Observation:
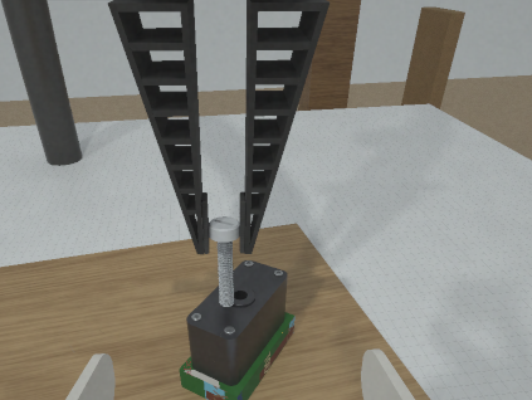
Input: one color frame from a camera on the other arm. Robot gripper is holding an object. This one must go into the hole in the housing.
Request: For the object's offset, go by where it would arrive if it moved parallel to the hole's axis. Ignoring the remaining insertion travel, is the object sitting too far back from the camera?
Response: No.
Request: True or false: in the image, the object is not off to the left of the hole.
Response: False
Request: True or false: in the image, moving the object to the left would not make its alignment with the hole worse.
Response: False
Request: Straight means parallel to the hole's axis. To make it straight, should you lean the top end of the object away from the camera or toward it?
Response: toward
